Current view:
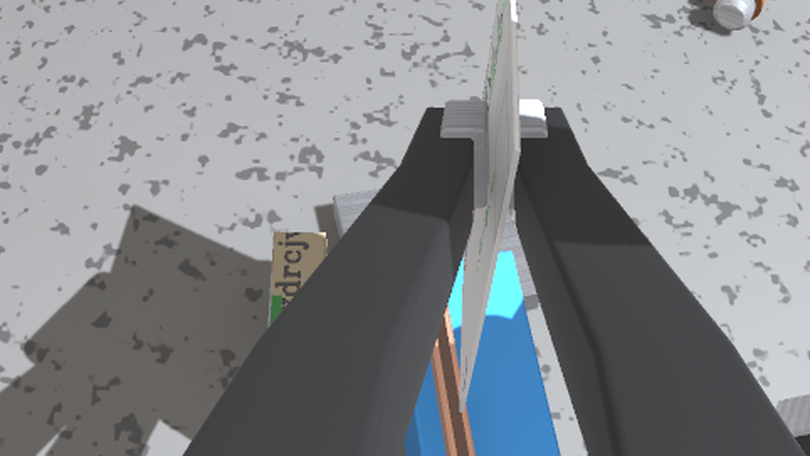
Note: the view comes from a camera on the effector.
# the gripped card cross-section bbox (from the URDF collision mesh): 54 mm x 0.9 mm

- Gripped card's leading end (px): (463, 307)
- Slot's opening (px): (446, 358)
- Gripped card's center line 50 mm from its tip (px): (488, 169)
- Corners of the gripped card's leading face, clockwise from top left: (464, 219), (467, 220), (463, 407), (459, 406)
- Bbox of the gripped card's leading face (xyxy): [459, 219, 467, 407]
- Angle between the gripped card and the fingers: 63°

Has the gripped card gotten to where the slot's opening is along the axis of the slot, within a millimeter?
No
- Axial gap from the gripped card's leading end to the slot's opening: 9.4 mm
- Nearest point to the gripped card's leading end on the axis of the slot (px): (449, 339)
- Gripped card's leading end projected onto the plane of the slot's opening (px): (460, 327)

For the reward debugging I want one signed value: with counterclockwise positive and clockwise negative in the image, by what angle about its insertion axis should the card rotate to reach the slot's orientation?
10°

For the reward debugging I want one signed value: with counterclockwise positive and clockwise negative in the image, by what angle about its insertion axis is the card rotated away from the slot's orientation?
-10°

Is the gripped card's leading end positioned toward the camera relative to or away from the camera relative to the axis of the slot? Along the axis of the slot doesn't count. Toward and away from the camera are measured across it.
Away

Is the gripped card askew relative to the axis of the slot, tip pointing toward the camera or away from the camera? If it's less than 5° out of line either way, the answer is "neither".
neither

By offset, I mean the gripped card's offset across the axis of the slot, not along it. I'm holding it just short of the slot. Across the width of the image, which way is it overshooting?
To the right.

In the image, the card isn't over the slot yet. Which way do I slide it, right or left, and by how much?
Left, 2.1 mm
